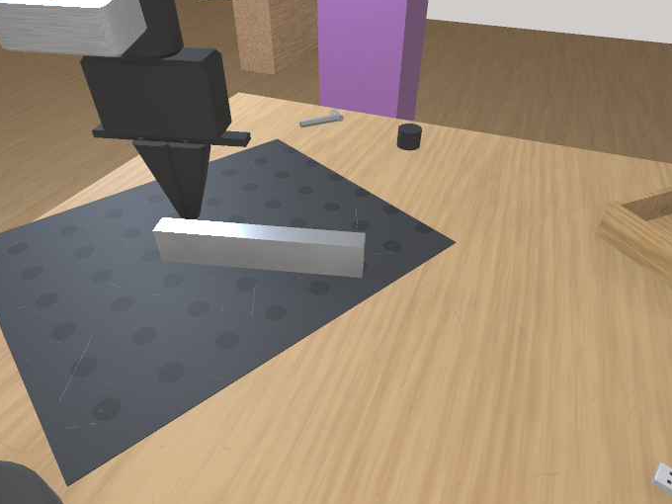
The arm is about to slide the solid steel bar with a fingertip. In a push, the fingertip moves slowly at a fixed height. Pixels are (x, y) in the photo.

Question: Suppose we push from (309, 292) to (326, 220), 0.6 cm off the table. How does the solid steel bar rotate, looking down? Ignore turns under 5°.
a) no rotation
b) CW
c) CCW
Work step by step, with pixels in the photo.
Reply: In the photo, it goes mostly up.
The center of mass is at (261, 247). Projected to the push's height, it's at (262, 256).
The push's line passes right of the center of mass.
Pushing up, right of the center of mass, turns it counterclockwise.
Answer: c
